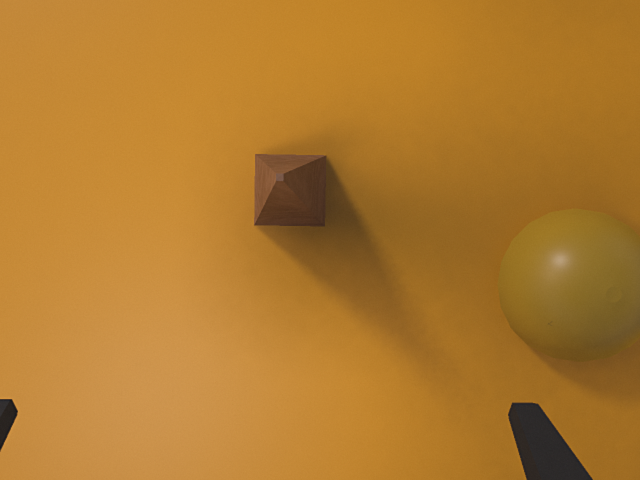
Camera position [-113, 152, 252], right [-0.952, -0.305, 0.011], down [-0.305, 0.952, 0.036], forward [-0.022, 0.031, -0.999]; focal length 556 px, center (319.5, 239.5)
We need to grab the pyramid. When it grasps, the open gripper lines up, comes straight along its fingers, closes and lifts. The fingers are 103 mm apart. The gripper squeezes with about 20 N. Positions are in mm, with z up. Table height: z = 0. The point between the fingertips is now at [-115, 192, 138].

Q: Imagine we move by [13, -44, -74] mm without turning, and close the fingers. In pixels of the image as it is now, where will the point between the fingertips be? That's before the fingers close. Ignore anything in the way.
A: [287, 199]

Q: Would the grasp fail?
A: Yes.

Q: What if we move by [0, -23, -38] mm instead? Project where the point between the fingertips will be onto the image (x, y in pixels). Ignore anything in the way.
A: [301, 282]

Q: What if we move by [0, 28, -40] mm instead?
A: [246, 452]
